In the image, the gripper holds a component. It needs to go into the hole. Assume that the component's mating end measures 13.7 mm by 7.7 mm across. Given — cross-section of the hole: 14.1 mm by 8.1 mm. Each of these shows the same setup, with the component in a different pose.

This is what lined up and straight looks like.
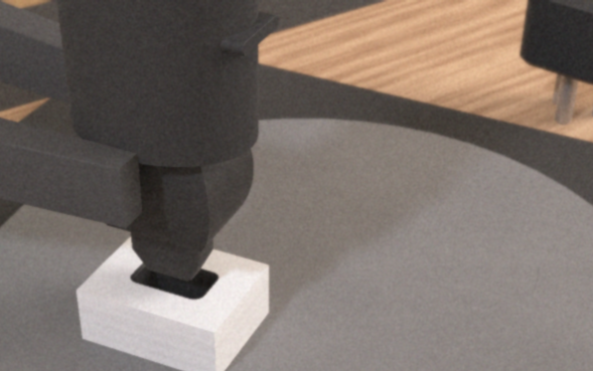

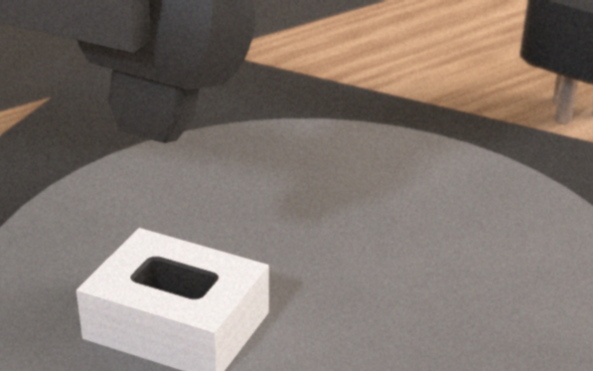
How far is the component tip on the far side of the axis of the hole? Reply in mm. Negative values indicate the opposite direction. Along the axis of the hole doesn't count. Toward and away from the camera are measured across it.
2
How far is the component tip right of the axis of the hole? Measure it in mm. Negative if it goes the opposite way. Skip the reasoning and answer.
-3
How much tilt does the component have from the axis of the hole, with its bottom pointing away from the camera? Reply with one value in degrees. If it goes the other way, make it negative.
-18.3
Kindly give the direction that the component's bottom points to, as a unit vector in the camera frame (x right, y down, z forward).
[-0.21, 0.93, 0.30]
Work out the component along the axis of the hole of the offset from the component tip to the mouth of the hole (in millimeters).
29 mm

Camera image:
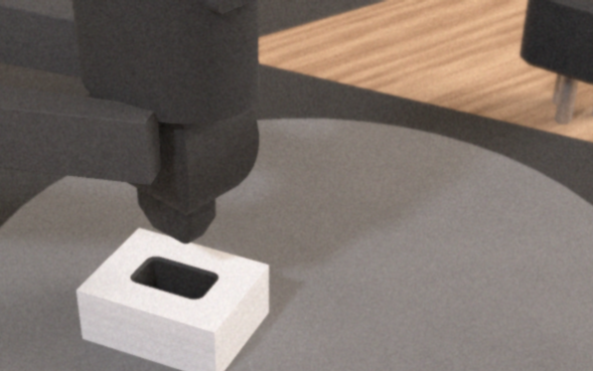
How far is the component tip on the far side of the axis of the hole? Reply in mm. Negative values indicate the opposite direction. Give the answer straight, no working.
2
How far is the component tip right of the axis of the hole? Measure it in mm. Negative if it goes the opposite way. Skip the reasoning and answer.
1
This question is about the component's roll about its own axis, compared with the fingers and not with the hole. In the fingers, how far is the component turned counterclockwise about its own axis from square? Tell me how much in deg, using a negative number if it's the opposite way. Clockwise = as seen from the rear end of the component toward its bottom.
-27.3
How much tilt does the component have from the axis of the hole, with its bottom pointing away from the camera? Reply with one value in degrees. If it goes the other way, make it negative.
0.0
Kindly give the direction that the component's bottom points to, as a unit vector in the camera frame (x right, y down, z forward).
[-0.06, 0.79, 0.62]
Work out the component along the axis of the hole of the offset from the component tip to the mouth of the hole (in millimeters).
10 mm
